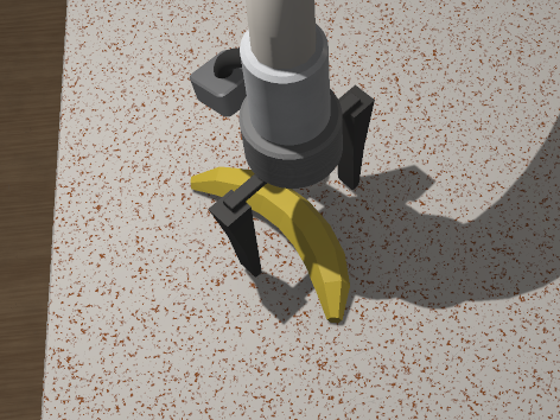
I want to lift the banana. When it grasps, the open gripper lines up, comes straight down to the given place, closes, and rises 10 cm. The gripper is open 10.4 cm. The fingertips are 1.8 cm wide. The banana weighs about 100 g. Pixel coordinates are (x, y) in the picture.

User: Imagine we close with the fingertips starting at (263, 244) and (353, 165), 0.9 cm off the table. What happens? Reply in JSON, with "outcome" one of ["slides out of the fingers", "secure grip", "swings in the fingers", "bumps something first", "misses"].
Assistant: {"outcome": "secure grip"}
